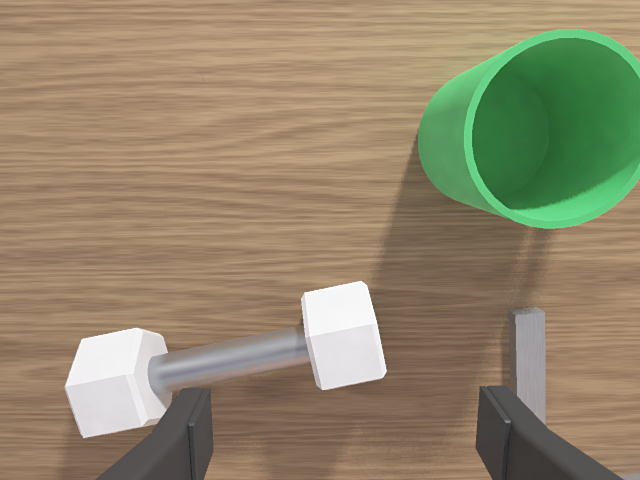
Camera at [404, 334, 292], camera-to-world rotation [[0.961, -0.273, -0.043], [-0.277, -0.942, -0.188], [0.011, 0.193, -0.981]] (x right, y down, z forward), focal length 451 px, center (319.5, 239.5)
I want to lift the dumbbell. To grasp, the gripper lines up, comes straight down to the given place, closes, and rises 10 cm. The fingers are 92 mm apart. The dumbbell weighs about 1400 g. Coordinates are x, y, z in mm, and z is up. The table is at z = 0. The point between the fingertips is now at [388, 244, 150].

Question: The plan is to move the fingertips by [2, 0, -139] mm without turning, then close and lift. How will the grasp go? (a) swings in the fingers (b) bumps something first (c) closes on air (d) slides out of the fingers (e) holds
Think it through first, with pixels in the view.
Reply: Open fingertips: [263, 293] and [404, 292]
Their height above the table: 11 mm
Way in: clear.
The fingers overlap it by 46 mm from their tips.
Width at the pads: 44 mm
Once gripped, the pads press on it about 5° from head-on.
Weight: about 1400 g
Center of mass: [233, 359], 77 mm horizontally from the middle of where it's gripped
That's more twist than the pads can resist.
Answer: a
